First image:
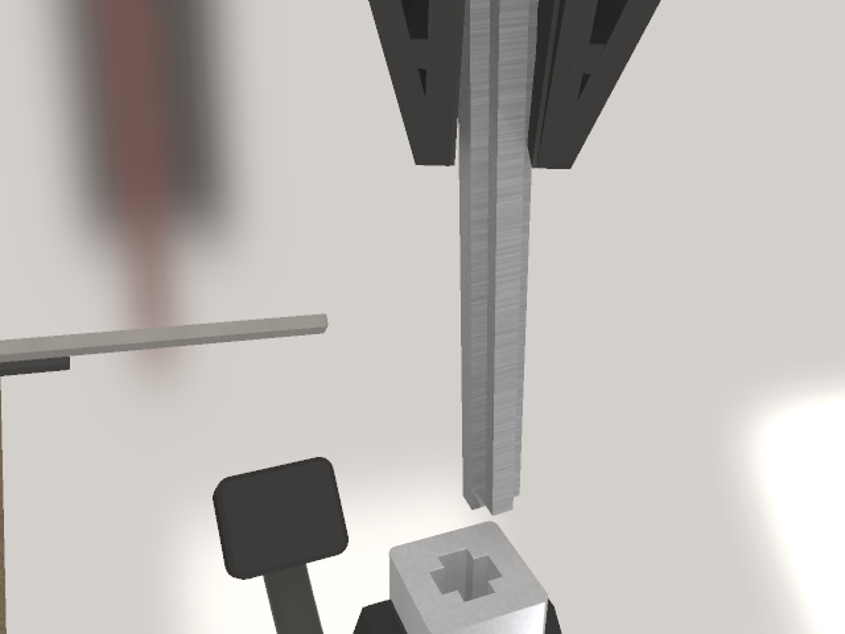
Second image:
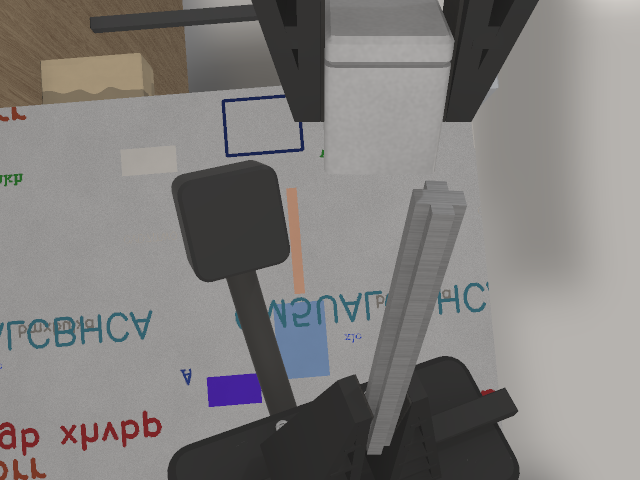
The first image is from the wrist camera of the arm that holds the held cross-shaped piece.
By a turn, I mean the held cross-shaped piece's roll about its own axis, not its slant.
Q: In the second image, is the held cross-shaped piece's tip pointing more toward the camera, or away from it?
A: toward
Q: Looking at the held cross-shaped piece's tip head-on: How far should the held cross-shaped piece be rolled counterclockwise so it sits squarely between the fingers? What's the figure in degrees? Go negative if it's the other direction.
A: 21.0
